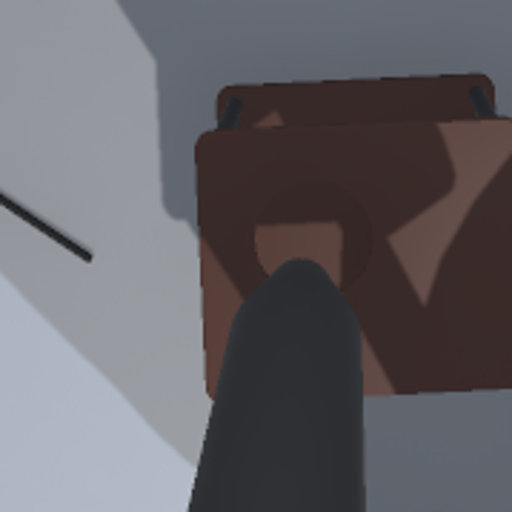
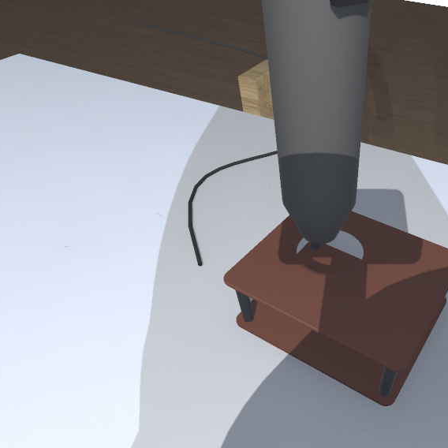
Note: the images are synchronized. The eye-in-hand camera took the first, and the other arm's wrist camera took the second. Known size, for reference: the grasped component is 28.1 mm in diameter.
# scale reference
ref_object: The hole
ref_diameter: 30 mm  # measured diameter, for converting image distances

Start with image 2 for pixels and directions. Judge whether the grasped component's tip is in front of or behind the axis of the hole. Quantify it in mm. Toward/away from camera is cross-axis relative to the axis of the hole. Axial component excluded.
2.2 mm in front
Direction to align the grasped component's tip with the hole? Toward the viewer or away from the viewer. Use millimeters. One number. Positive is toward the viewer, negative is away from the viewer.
-2.2
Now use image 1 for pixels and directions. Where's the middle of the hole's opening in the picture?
[313, 242]
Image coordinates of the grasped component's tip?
[300, 289]
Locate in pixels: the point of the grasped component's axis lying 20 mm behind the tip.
[293, 355]
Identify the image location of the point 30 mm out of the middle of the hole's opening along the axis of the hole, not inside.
[307, 331]
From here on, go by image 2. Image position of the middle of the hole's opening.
[330, 248]
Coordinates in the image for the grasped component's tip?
[319, 232]
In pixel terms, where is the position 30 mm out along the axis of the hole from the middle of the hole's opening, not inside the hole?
[331, 189]
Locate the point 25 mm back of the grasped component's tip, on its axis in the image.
[319, 178]
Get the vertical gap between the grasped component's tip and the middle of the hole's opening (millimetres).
10.9
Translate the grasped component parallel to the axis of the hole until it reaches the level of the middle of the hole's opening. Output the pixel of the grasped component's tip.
[319, 251]
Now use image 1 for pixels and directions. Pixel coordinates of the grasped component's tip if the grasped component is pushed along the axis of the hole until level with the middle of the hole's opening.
[303, 259]
